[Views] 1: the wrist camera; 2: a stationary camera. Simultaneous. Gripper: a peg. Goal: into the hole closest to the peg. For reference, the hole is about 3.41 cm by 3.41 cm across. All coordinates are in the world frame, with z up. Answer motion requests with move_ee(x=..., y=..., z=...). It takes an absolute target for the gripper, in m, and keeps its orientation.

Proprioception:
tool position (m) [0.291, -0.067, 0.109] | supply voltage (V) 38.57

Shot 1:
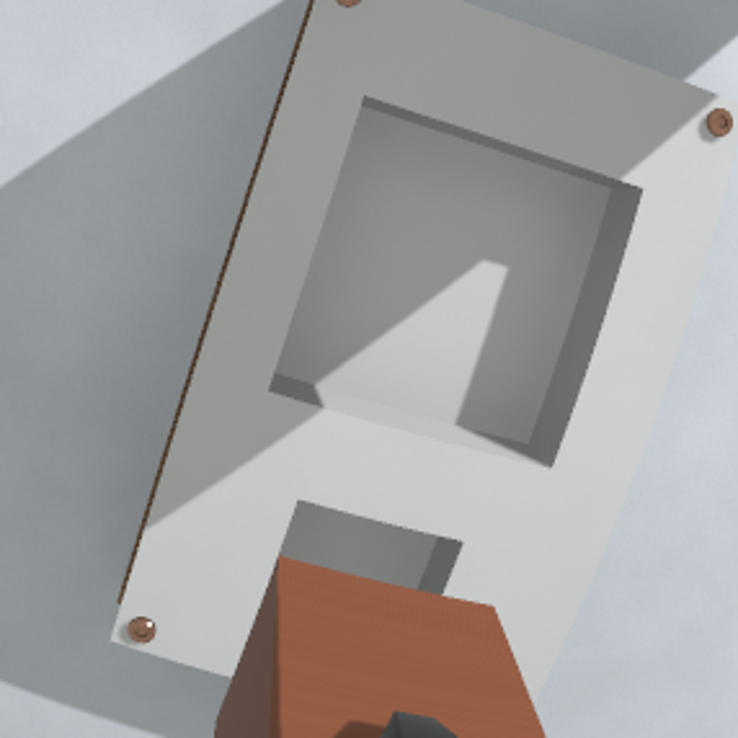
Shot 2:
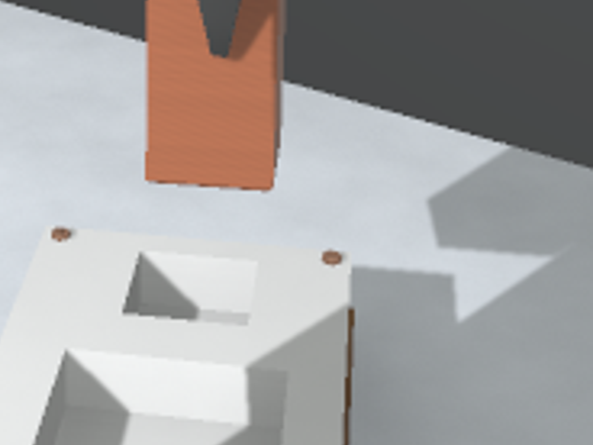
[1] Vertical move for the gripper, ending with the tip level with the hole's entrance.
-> move_ee(x=0.291, y=-0.067, z=0.066)
